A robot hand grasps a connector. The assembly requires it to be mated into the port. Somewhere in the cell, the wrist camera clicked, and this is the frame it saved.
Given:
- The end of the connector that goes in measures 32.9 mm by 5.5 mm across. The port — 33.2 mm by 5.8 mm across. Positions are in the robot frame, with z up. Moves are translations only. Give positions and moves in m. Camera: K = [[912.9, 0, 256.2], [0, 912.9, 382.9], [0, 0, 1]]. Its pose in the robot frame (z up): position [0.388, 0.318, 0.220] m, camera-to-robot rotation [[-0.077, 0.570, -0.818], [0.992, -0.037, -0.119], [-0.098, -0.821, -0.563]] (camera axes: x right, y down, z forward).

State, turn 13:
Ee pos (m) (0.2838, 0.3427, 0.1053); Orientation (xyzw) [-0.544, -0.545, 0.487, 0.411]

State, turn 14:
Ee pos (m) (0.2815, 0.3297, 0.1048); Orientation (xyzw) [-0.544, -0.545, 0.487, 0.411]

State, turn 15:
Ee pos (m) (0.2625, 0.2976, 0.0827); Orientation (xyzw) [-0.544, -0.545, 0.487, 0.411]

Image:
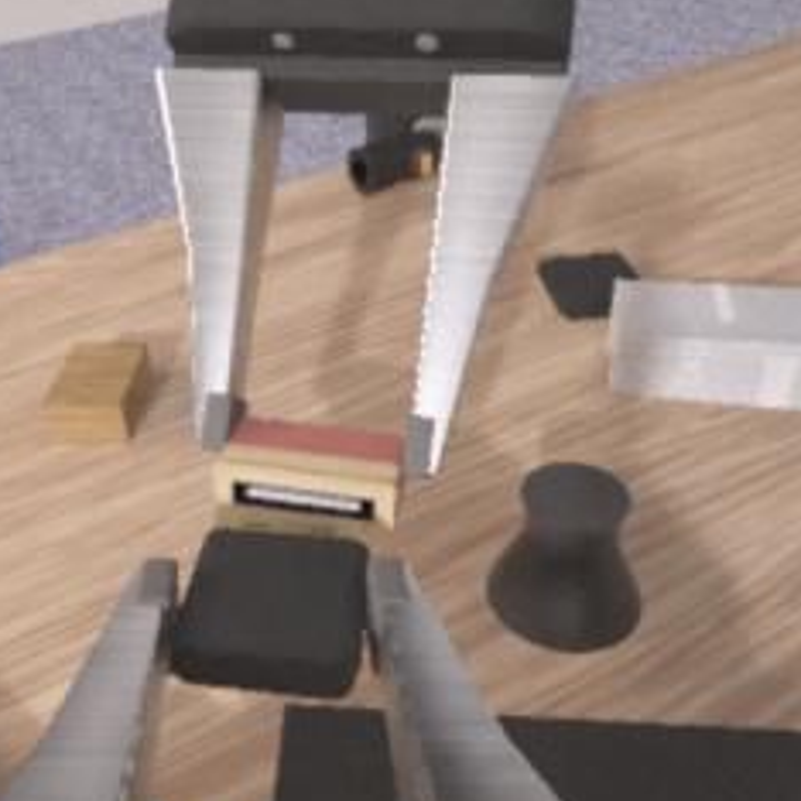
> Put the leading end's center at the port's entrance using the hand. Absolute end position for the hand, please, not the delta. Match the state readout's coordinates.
(0.2521, 0.2995, 0.0808)

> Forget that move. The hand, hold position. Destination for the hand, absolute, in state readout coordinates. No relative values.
(0.2625, 0.2976, 0.0827)

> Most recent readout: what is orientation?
[-0.544, -0.545, 0.487, 0.411]
